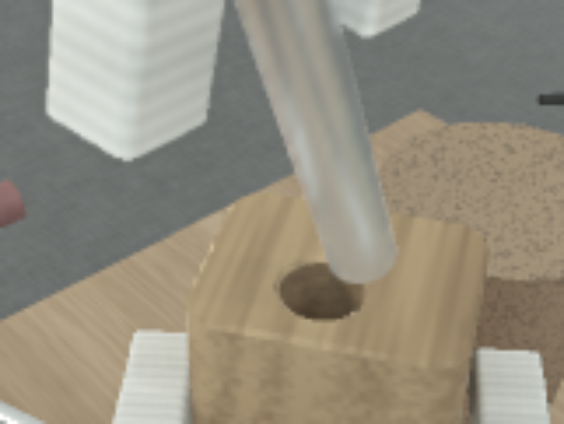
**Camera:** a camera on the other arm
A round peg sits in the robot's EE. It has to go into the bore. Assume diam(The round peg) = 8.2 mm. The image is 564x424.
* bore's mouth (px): [322, 287]
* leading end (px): [362, 252]
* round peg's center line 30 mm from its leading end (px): [311, 86]
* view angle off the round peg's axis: 32°
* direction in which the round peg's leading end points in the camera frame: [0.21, 0.51, 0.84]

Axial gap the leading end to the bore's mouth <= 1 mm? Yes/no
no
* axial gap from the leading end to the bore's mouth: 10 mm
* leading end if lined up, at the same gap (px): [325, 226]
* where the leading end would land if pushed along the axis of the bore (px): [357, 313]

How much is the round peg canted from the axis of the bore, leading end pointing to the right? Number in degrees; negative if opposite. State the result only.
12

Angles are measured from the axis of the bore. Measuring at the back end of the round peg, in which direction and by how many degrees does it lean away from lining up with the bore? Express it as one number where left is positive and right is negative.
+12°

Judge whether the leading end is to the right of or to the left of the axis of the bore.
right

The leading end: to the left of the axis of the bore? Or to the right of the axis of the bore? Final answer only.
right

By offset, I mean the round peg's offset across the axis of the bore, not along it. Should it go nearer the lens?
No

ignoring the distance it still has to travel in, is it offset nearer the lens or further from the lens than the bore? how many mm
nearer the lens, 4 mm

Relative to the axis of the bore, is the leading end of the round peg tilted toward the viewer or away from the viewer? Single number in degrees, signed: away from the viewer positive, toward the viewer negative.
20
